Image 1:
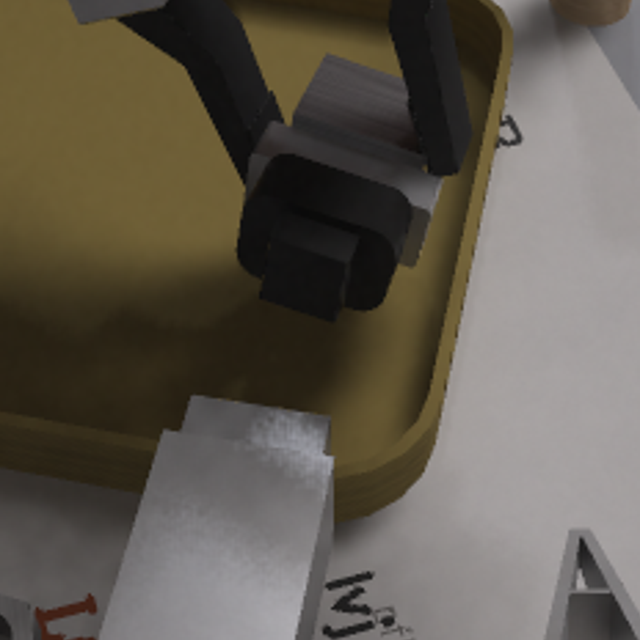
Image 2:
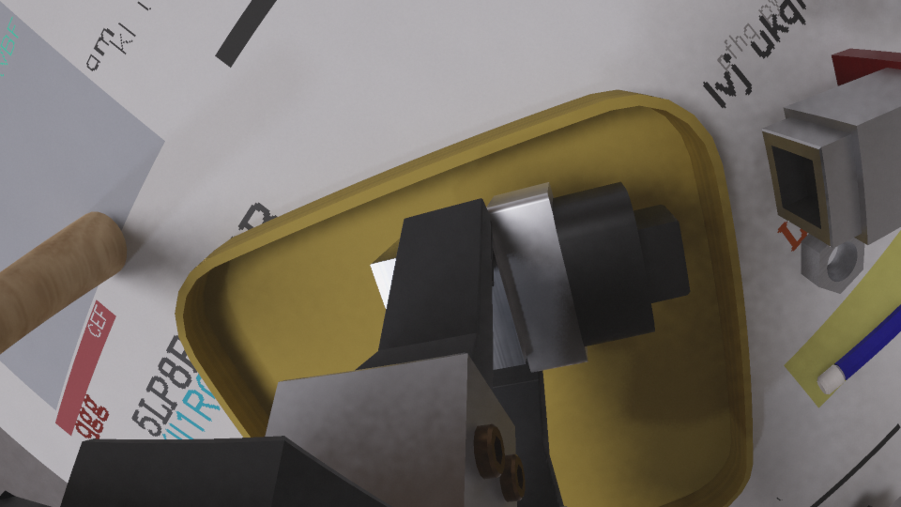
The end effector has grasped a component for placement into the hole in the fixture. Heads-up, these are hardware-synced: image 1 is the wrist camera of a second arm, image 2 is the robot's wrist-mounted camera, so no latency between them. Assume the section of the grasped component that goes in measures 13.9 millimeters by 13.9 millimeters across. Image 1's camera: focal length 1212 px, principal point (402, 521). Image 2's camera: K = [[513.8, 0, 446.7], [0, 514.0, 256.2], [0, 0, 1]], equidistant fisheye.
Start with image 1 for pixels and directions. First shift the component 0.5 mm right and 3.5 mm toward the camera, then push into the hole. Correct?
No. That move goes the wrong way. Swing the component's tail end 7° left and 9° toward the camera, pivoting on its tip. Twist it 8° clockwise, as seen from its tail end. Move the component 0.5 mm right and 3.5 mm away from the camera. Then guide it straight in.
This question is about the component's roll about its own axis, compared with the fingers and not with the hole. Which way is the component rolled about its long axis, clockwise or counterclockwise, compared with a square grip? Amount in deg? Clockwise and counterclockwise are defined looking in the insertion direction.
counterclockwise, 30°
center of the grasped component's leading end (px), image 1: (302, 281)
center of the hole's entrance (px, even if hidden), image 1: (264, 443)
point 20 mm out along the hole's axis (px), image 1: (289, 345)
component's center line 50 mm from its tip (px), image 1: (372, 129)
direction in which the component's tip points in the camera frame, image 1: [-0.22, 0.73, -0.65]
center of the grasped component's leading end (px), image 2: (677, 246)
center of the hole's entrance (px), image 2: (796, 185)
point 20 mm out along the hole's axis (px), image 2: (719, 220)
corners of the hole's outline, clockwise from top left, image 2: (771, 145), (812, 160), (821, 229), (782, 207)
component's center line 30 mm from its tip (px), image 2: (525, 281)
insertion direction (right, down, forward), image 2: [0.92, -0.37, -0.15]
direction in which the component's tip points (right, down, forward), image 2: [0.93, -0.22, -0.29]
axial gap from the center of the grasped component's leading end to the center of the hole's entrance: 31.2 mm
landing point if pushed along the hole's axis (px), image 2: (806, 190)
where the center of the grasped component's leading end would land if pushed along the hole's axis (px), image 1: (264, 430)
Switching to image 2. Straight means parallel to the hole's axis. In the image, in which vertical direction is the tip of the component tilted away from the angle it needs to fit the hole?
Down
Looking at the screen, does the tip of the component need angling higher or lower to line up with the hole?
Higher
